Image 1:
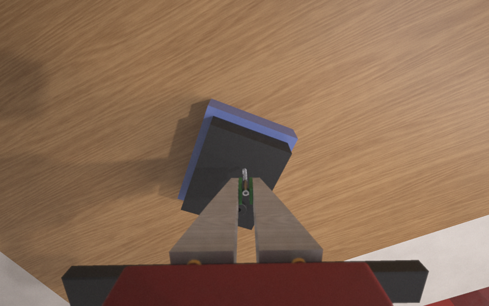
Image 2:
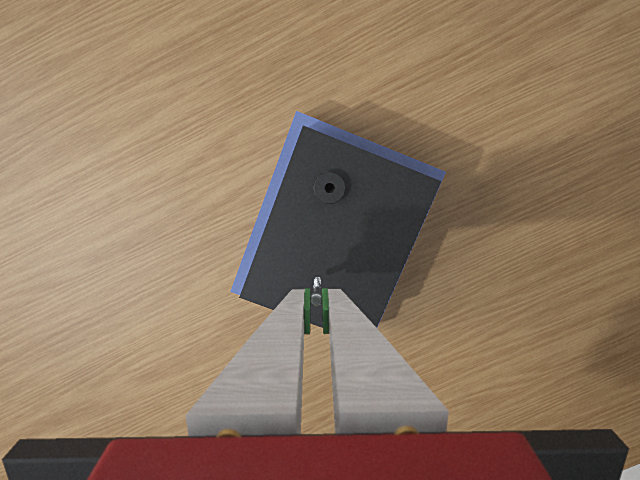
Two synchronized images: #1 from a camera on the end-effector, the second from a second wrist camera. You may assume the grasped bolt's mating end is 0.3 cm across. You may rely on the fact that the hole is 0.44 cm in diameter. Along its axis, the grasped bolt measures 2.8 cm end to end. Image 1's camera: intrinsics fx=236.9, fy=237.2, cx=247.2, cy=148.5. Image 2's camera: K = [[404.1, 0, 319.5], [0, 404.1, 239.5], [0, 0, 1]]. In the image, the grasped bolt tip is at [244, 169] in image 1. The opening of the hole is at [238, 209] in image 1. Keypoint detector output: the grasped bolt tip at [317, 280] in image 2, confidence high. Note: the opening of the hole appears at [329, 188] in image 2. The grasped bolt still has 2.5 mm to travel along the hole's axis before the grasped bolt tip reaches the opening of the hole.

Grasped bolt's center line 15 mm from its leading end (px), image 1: [245, 181]
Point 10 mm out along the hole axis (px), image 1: [238, 218]
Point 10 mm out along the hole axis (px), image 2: [330, 189]
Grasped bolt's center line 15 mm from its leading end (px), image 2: [316, 290]
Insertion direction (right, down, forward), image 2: [-0.01, -0.19, 0.98]
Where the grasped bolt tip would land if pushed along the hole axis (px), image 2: [317, 278]
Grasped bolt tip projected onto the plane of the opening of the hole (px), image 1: [244, 168]
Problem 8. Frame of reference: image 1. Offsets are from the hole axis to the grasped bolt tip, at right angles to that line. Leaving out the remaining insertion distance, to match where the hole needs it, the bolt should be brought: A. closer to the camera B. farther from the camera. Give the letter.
B
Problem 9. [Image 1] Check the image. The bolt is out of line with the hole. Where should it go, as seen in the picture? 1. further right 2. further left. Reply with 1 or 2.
2
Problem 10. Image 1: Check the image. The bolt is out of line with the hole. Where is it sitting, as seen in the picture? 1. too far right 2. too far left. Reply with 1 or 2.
1
